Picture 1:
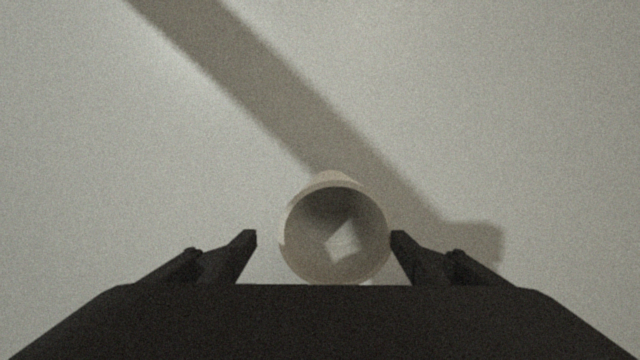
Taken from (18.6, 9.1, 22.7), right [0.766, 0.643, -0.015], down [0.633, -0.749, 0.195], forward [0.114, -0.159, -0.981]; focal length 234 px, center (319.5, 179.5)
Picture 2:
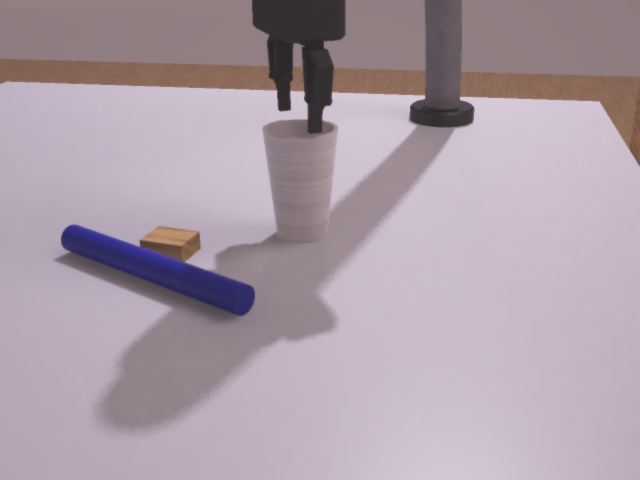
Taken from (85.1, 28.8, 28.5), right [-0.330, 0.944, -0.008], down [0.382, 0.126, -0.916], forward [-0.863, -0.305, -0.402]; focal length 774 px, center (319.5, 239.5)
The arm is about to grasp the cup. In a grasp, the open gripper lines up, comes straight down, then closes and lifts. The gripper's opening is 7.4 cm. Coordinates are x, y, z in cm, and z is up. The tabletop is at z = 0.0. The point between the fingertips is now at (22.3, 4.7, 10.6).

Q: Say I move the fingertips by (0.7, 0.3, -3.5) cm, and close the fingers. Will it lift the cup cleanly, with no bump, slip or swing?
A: Yes

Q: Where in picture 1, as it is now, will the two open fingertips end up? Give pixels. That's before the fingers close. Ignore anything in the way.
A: (281, 218) and (386, 219)

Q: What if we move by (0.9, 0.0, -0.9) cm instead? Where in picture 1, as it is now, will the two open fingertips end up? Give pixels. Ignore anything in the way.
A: (273, 240) and (396, 241)

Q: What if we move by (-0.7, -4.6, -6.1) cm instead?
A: (237, 240) and (325, 240)
